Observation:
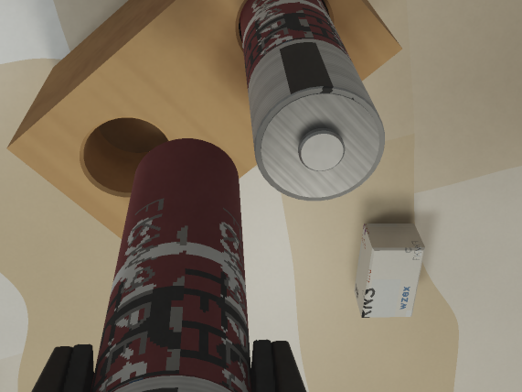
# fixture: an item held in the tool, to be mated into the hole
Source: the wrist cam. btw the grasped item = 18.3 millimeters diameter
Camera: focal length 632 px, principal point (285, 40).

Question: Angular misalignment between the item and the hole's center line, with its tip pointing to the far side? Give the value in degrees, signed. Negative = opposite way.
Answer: 0
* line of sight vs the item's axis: 34 deg
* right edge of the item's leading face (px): (238, 188)
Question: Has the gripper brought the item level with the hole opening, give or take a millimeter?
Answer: no
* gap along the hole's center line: 26 mm
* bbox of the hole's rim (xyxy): [83, 119, 171, 194]
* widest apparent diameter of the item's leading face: 105 px
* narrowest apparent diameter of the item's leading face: 87 px
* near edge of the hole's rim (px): (133, 119)
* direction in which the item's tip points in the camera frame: [-0.10, -0.37, 0.92]
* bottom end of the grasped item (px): (187, 182)
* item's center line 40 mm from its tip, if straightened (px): (173, 378)
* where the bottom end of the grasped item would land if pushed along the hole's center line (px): (191, 111)
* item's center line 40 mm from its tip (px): (173, 378)
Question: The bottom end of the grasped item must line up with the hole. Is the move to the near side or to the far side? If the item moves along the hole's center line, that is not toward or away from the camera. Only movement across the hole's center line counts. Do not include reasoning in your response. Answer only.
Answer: far side
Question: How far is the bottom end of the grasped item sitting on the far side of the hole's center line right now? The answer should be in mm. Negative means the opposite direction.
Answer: -13
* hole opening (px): (127, 157)
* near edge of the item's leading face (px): (195, 137)
